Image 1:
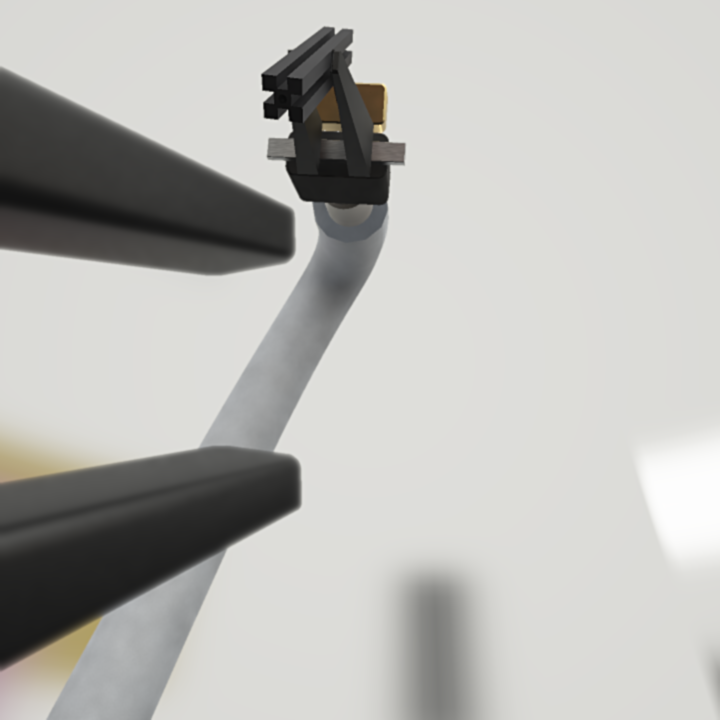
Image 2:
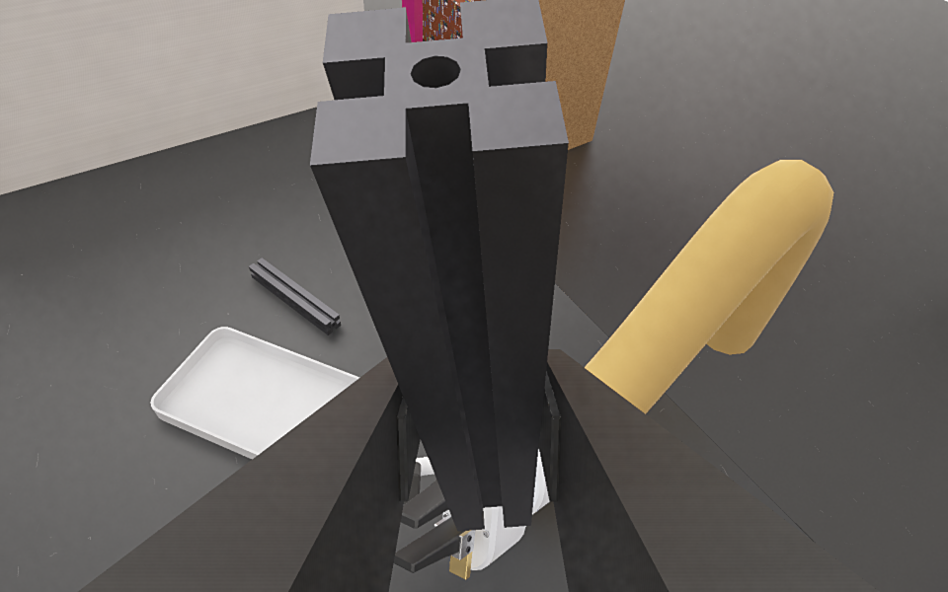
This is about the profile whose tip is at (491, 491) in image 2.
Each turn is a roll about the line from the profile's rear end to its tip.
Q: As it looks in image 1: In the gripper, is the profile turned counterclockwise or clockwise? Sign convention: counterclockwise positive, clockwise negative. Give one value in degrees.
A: -4
